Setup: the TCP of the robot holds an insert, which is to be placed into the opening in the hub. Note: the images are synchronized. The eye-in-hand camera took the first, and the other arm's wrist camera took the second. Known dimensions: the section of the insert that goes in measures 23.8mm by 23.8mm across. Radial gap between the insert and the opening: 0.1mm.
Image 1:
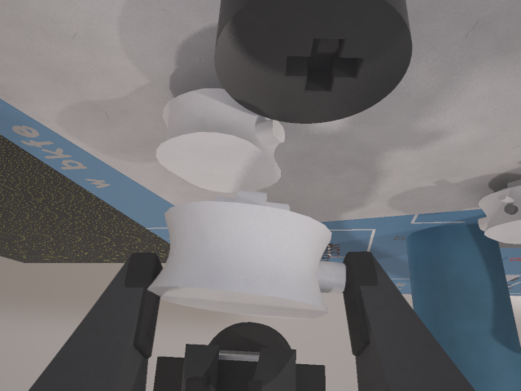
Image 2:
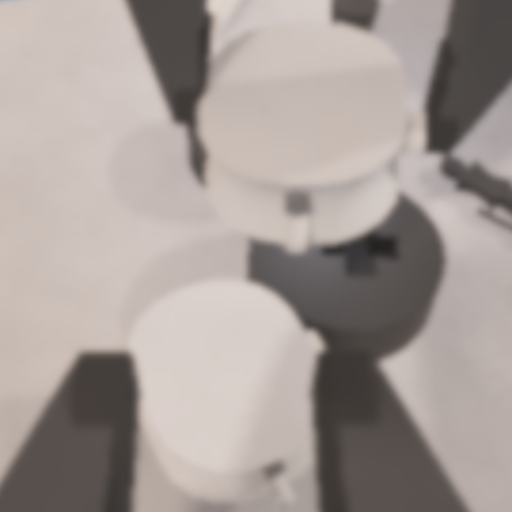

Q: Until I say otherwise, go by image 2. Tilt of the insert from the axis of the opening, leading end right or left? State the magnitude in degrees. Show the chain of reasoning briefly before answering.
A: Leading end at [302, 184]
30 mm back along its center line: [302, 100]
If it were straight, that would be at [311, 100]
The difference has a component of 8.6 px left
At about 4.18 px/mm, that's 8.6 / 4.18 = 2.1 mm
Its back end leans asin(2.1 / 30) = 4° that way, so its leading end points right
Answer: right, 4°

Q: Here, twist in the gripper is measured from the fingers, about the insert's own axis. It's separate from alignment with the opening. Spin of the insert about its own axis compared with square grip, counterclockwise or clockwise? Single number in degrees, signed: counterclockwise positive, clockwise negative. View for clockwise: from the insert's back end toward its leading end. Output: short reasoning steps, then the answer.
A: Across its leading end, its midline runs from [260, 183] to [344, 186]
Square in the fingers, that would run from [260, 183] to [344, 186]
So it's rolled about 0°
Answer: 0

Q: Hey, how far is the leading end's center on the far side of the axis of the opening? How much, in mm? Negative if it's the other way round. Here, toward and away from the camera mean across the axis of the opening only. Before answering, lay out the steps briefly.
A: Image 2: leading end at [302, 184], opening at [359, 245]
Image 1: leading end at [252, 205], opening at [322, 68]
Let g be the gap along the axis, d the offset away from image 2's camera, and s the offset to the right in image 2
s ≈ -19.1 mm
In image 2 it looks 12.8 mm out along the axis: 0.63 g + 0.77 d + 0.04 s = 12.8
In image 1 it looks 39.8 mm out along the axis: 0.75 g - 0.63 d + 0.19 s = 39.8
Solving: g = 43.1 mm, d = -17.6 mm
Answer: -17.6

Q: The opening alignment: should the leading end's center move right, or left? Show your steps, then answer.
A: Leading end at [302, 184], opening at [359, 245]
Gap along the axis ≈ 43.1 mm
Pushed straight in, it lands at [291, 279]
Its miss has a component of 61.5 px left
Scale that way ≈ 3.21 px/mm
Offset = 61.5 / 3.21 = 19.2 mm
Answer: right

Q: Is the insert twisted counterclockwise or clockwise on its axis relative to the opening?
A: clockwise

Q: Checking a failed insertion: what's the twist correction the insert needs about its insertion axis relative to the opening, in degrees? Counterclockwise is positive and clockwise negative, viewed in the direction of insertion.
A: 2°

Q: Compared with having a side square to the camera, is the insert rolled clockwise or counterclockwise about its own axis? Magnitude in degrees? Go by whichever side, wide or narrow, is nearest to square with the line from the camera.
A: clockwise, 2°

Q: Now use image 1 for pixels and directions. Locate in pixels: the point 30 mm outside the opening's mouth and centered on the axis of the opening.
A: [324, 148]

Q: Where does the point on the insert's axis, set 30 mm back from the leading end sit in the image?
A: [239, 300]

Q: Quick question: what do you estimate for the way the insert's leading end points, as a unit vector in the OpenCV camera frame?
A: [0.11, -0.92, 0.38]

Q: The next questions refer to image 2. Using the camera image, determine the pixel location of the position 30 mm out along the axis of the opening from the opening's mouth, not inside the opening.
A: [372, 181]

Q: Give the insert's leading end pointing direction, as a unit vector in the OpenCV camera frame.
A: [0.05, 0.64, 0.76]

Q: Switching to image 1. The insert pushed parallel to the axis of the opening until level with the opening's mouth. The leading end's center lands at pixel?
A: [258, 95]

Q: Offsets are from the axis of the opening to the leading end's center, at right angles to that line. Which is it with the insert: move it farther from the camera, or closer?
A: Move it closer to the camera, 13.9 mm.
